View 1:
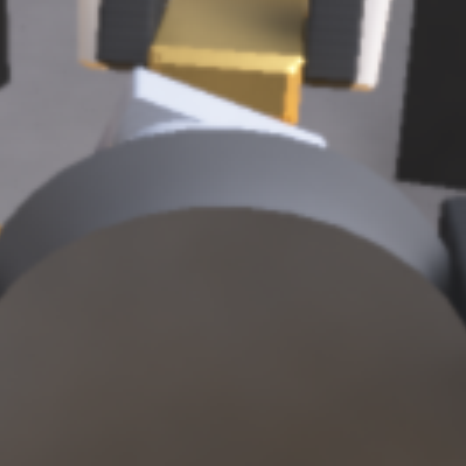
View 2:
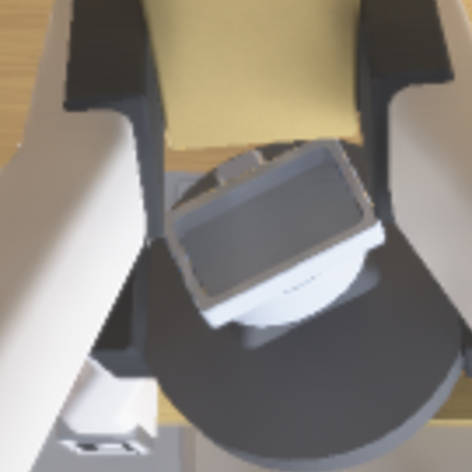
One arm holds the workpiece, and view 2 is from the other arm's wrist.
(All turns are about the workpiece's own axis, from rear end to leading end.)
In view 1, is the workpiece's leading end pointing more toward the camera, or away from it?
away
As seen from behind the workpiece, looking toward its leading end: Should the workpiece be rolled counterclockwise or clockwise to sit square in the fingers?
counterclockwise
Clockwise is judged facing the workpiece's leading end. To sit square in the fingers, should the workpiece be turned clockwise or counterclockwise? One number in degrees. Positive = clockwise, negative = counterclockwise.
27
